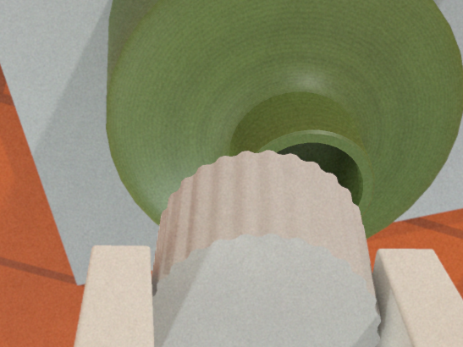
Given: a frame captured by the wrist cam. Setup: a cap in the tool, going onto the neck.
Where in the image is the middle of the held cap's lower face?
(260, 240)
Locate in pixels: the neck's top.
(306, 192)
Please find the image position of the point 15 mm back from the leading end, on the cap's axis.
(261, 300)
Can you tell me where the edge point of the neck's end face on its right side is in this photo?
(372, 175)
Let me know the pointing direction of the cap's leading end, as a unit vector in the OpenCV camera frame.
[0.09, -0.52, 0.85]
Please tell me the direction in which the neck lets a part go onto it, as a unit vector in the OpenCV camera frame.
[-0.02, -0.54, 0.84]
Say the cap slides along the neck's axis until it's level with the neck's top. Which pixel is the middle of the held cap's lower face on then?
(240, 143)
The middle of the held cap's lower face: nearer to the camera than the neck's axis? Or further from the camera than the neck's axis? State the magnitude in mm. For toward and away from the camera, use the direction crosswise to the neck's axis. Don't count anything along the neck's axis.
13.3 mm nearer
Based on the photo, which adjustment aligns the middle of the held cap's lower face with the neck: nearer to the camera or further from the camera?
Further
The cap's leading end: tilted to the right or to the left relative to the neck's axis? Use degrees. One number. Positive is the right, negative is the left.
6
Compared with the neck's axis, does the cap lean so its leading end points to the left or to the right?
Right
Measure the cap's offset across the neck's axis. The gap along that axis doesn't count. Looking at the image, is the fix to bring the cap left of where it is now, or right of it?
The fix is to bring it right.
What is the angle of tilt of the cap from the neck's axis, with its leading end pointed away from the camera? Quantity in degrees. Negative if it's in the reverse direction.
3
